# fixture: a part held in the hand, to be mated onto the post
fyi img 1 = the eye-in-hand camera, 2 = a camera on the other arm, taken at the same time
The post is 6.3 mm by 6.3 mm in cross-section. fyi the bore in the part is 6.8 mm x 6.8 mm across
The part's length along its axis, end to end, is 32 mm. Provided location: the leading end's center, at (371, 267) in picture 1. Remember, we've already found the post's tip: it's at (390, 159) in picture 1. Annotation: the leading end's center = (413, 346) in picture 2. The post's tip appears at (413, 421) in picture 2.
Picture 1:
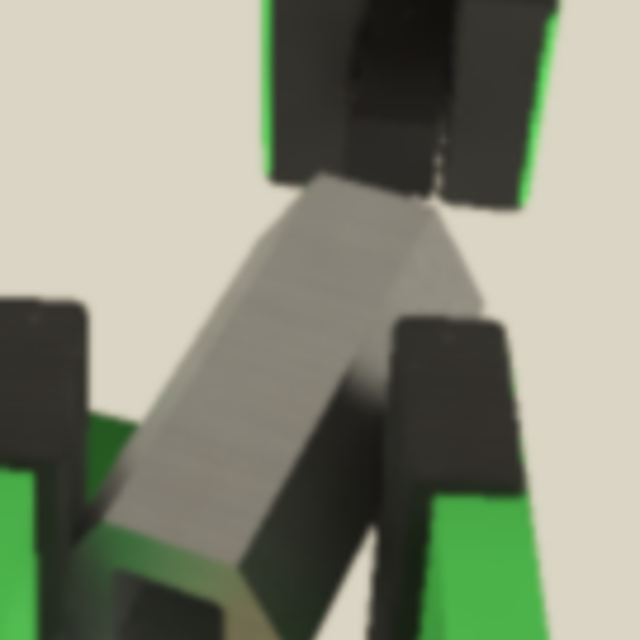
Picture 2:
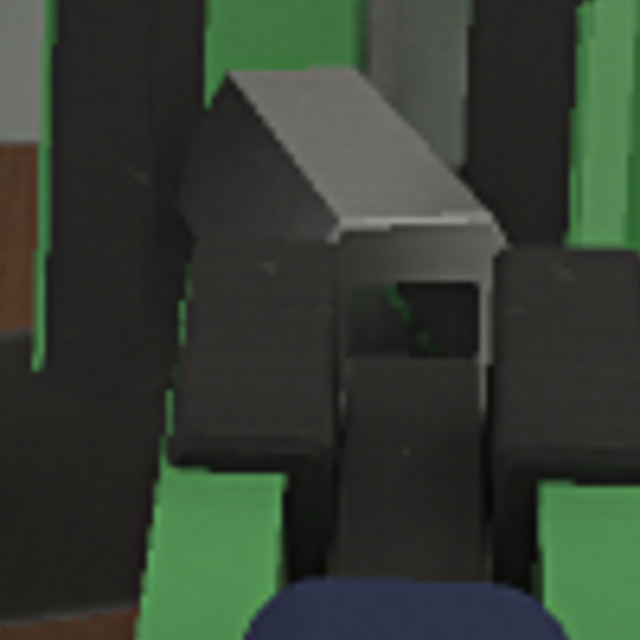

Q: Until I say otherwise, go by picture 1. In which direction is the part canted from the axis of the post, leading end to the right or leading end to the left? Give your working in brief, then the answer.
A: Leading end at (371, 267)
30 mm back along its center line: (185, 593)
If it were straight, that would be at (312, 623)
The difference has a component of 131.1 px to the left
At about 18.2 px/mm, that's 131.1 / 18.2 = 7.2 mm
Its rear end leans asin(7.2 / 30) = 14° that way, so its leading end points to the right
Answer: right

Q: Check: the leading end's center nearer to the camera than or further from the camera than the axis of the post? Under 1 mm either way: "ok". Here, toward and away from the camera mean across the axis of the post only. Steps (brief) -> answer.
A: Picture 1: leading end at (371, 267), post at (390, 159)
Picture 2: leading end at (413, 346), post at (413, 421)
Let g be the gap along the axis, d the offset away from picture 1's camera, and s the offset to the right in picture 1
s ≈ -0.1 mm
In picture 1 it looks 7.0 mm out along the axis: 0.62 g + 0.79 d = 7.0
In picture 2 it looks 3.8 mm out along the axis: 0.33 g + 0.94 d + 0.05 s = 3.8
Solving: g = 11.1 mm, d = 0.2 mm
Answer: ok

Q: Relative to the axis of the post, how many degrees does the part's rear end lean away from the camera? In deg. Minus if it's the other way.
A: 1

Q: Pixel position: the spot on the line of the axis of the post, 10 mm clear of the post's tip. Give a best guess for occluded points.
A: (375, 254)

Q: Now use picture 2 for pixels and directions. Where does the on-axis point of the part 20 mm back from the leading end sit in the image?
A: (331, 234)

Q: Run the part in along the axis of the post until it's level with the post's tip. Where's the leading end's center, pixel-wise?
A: (411, 421)

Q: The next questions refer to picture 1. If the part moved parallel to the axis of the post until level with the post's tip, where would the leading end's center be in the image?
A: (389, 159)
